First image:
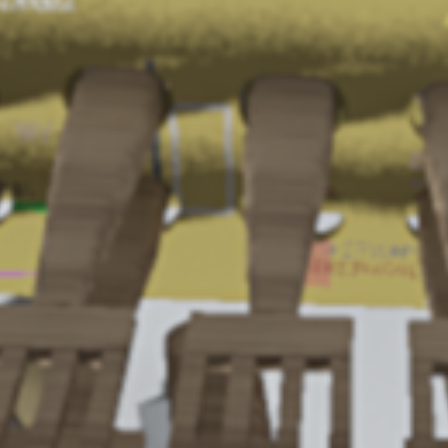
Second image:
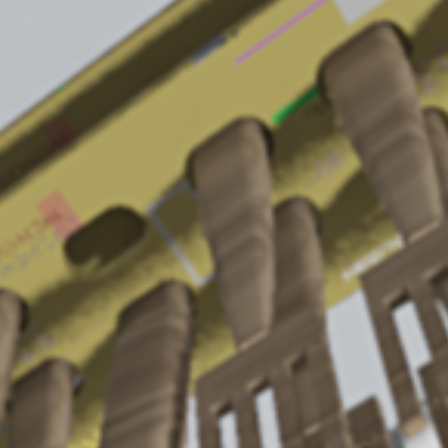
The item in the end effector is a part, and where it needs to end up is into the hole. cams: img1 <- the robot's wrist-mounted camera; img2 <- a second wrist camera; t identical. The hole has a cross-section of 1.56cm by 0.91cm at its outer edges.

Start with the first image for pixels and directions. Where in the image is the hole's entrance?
(293, 212)
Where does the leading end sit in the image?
(209, 330)
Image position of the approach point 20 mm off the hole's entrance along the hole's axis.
(288, 270)
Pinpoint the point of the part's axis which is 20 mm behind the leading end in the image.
(218, 406)
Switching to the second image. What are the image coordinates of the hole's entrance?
(104, 243)
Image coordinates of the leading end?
(158, 321)
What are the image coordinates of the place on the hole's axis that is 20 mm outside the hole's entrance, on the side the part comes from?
(103, 295)
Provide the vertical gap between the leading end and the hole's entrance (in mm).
39.9 mm
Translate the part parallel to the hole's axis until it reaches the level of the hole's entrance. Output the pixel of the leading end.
(153, 212)
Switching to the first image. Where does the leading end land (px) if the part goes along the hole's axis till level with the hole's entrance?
(227, 206)
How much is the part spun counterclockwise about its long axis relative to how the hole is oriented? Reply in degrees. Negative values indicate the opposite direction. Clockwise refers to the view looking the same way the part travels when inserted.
-4
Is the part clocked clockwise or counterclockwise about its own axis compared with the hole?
clockwise
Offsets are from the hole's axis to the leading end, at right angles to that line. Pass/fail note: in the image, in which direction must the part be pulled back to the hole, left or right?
Right
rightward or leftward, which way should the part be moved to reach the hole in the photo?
rightward
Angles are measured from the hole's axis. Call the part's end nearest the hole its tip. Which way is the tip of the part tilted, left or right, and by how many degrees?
Left, 7 degrees
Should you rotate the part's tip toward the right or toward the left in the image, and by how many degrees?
Toward the right, 7°
